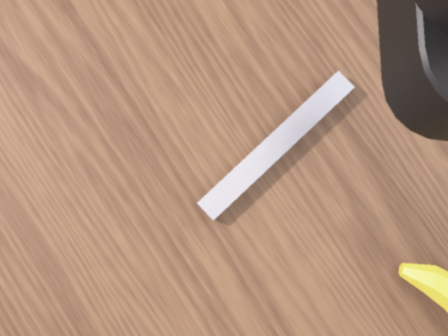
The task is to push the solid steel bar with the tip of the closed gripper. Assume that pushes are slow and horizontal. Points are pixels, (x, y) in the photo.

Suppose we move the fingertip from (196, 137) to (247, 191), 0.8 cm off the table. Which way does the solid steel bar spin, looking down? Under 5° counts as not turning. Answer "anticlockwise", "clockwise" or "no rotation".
anticlockwise
